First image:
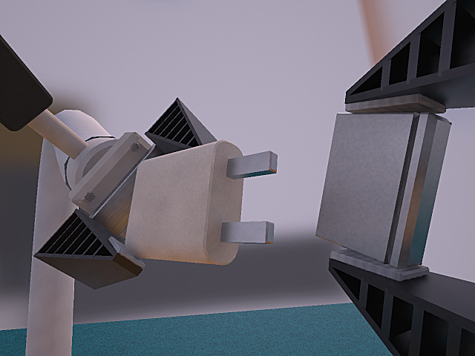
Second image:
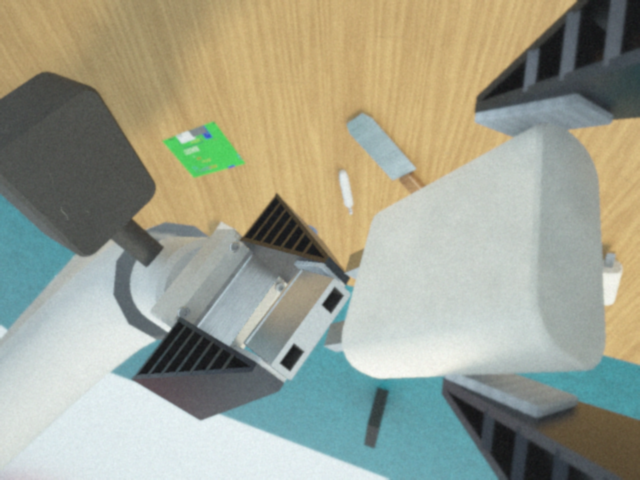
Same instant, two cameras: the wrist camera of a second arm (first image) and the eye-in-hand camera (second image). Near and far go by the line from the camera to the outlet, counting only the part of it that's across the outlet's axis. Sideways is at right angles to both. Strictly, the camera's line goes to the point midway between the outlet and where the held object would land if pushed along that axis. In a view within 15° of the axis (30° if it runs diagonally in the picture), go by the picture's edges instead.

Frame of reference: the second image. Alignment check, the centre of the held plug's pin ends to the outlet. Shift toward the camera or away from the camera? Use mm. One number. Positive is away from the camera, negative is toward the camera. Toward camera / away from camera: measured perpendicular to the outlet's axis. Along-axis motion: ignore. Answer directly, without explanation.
+5.4
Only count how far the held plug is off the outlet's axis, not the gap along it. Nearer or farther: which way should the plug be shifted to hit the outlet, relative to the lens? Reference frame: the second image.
Farther
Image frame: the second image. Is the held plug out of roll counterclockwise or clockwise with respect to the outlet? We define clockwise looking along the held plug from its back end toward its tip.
Counterclockwise
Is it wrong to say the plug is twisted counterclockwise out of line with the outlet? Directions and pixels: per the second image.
No
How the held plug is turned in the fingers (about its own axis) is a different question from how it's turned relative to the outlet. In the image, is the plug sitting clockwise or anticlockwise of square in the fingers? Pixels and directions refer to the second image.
clockwise
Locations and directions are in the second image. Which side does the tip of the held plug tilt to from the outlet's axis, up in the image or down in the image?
Down
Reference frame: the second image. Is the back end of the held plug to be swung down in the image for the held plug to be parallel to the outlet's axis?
Yes
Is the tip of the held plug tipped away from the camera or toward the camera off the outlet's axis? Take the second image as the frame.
Away
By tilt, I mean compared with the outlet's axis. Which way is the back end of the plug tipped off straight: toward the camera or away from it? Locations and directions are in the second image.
The back end is tipped toward the camera.
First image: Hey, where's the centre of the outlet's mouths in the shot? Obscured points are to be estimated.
[336, 176]
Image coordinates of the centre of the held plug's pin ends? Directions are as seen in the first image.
[272, 196]
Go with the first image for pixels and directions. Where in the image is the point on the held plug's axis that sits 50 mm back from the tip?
[170, 205]
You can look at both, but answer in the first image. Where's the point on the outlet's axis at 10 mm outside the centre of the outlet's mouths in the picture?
[309, 171]
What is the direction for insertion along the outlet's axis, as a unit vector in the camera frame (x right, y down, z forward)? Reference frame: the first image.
[0.56, 0.16, -0.81]
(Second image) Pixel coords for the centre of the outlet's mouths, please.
[312, 328]
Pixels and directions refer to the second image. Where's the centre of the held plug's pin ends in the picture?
[342, 301]
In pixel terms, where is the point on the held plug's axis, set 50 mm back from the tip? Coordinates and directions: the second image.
[489, 255]
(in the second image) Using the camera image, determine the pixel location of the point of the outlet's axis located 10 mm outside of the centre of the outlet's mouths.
[330, 337]
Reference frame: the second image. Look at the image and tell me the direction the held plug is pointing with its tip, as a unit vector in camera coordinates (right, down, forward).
[-0.50, 0.29, 0.81]
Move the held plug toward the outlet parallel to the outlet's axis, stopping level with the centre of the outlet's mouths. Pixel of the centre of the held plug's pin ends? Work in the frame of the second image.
[313, 290]
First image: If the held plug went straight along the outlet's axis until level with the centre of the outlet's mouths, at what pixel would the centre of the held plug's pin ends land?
[311, 208]
